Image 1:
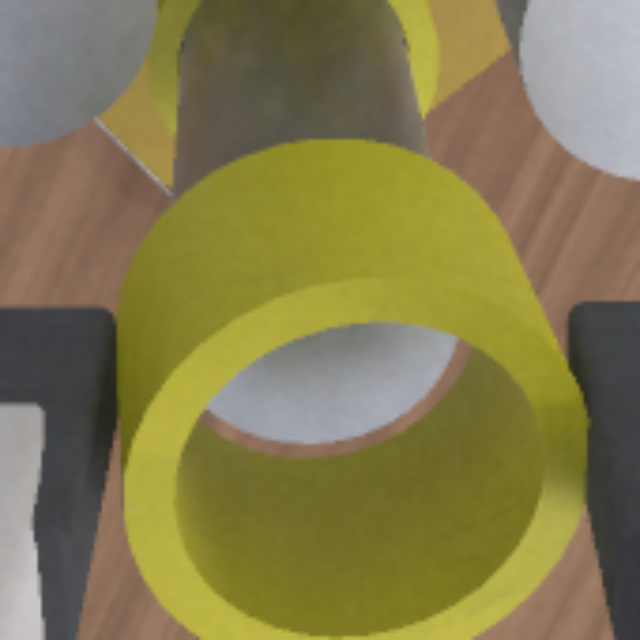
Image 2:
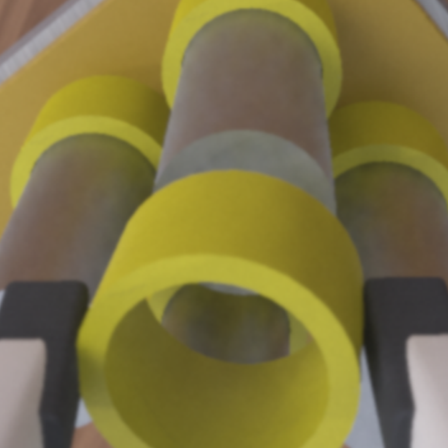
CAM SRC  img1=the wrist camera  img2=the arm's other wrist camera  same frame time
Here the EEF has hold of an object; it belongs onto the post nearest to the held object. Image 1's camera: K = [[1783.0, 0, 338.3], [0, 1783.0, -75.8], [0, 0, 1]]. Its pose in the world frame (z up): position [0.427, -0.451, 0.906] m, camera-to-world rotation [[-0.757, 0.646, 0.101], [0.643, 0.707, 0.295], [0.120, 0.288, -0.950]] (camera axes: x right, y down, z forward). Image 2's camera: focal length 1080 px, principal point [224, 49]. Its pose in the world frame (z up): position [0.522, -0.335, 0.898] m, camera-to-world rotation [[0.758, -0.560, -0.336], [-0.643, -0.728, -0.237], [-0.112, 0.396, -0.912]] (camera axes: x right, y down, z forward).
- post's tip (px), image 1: [312, 318]
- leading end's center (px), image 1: [321, 321]
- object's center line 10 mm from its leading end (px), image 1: [340, 397]
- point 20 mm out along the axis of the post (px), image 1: [323, 472]
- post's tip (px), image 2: [243, 214]
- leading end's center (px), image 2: [238, 280]
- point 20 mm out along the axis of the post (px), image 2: [238, 300]
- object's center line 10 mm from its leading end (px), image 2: [227, 327]
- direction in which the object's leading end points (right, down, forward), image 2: [0.14, -0.34, 0.93]
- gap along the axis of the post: 8.2 mm
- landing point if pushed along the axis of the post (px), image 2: [240, 247]
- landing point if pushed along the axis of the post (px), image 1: [316, 265]
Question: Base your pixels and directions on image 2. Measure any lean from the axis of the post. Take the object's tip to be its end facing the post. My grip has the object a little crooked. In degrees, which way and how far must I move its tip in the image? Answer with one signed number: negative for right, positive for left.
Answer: 5°
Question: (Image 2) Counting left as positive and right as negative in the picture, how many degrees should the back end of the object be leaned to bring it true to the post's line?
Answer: -5°
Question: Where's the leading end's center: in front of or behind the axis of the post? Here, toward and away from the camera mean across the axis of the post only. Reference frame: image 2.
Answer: behind
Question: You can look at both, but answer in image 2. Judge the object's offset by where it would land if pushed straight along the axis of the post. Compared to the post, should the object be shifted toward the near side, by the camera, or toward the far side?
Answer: Toward the near side, 4.9 mm.
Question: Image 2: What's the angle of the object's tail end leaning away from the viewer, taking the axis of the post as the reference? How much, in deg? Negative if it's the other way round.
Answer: 0
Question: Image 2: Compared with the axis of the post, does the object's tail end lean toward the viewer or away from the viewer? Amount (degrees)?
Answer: 0 deg
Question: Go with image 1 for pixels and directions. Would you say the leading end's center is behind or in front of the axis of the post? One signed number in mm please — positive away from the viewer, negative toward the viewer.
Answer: -4.9
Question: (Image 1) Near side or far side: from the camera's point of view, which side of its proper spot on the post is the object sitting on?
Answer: Near side
